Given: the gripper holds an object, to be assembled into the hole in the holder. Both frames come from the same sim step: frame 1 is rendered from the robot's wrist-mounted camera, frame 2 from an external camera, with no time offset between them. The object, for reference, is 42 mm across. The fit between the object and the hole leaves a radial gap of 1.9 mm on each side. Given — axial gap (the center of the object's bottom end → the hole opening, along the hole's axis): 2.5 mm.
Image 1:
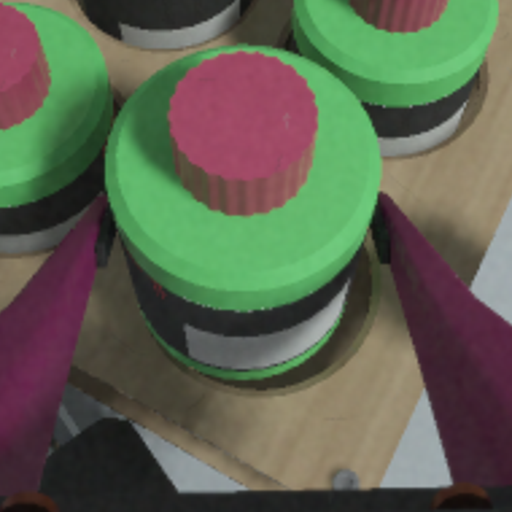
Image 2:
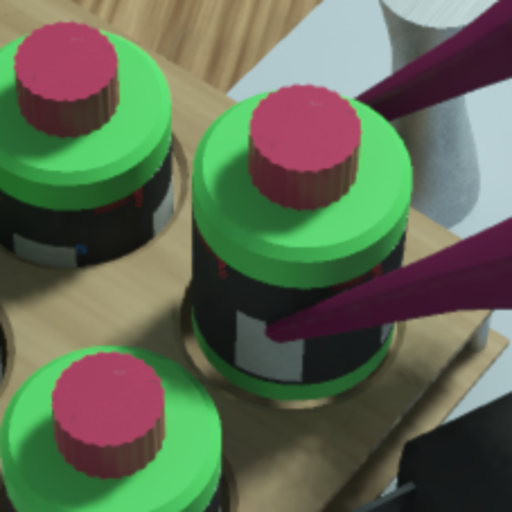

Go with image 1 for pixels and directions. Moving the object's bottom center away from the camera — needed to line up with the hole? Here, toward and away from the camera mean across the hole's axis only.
Yes
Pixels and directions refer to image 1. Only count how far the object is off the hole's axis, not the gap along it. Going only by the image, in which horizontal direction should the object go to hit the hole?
Rightward
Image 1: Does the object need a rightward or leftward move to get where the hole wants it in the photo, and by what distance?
Rightward, 3 mm
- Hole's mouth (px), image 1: (259,274)
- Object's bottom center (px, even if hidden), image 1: (242,275)
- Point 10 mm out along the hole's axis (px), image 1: (260,255)
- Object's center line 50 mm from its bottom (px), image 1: (243,160)
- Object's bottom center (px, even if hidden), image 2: (293,321)
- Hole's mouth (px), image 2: (289,313)
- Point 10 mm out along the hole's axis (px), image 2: (290,286)
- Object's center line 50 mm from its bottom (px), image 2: (302,174)
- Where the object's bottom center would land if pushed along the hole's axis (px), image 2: (293,327)
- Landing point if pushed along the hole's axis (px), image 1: (242,280)
